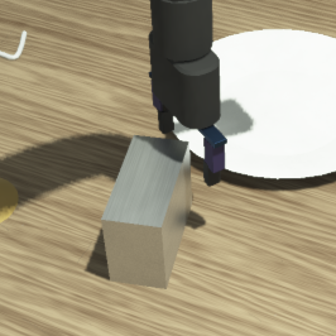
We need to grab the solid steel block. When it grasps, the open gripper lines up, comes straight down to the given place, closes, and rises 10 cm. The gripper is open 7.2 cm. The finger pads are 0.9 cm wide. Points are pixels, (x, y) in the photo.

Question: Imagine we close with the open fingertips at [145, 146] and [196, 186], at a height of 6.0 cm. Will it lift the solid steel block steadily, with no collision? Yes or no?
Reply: No
